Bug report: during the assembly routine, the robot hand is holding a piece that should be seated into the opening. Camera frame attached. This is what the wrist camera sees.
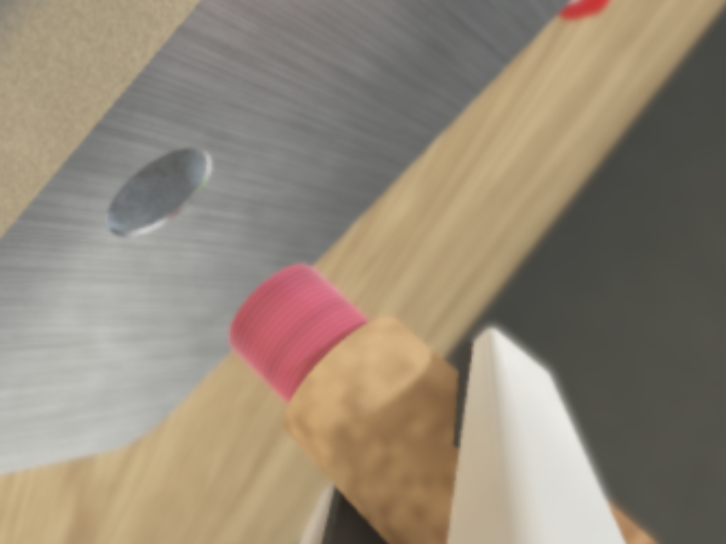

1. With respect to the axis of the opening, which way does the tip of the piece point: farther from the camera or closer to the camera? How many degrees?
farther, 5°
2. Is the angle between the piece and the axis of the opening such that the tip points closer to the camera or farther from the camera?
farther
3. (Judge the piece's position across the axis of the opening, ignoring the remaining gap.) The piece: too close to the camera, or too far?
Too close
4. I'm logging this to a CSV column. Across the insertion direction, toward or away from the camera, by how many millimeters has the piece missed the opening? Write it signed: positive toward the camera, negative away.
11
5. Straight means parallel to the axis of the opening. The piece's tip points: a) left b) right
a
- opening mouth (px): [160, 193]
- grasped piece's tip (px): [271, 306]
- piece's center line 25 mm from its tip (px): [433, 464]
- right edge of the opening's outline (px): [206, 157]
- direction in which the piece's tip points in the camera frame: [-0.71, -0.68, 0.19]
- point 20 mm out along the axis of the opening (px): [262, 316]
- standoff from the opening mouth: 23 mm
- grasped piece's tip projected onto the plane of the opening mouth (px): [140, 148]
